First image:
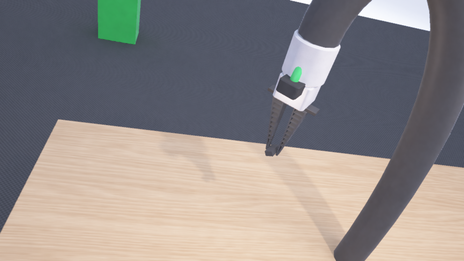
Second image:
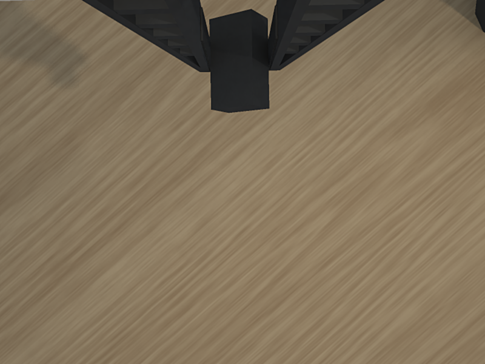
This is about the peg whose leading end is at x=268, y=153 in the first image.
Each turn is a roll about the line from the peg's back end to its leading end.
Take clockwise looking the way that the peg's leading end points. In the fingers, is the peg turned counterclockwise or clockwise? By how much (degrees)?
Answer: clockwise, 31.8°
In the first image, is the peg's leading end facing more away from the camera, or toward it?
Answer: toward
